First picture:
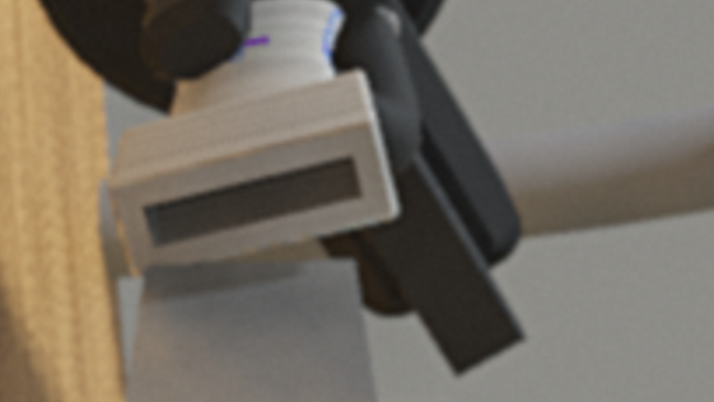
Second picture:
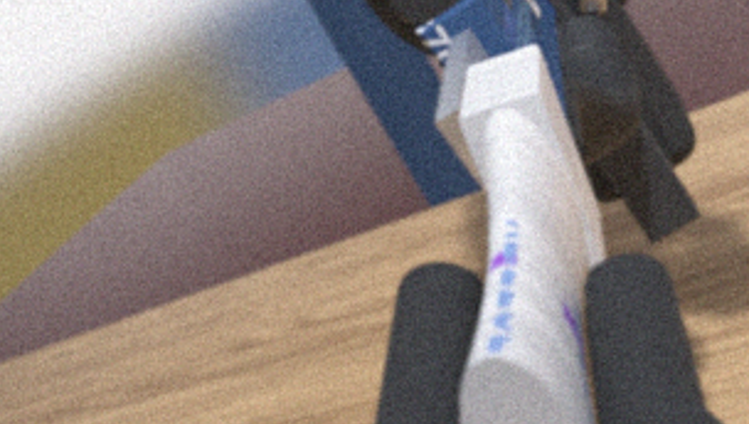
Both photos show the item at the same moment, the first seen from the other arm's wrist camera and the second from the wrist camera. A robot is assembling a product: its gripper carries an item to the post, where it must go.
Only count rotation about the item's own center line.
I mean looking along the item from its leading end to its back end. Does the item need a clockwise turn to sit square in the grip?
No
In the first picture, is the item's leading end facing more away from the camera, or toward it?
Toward
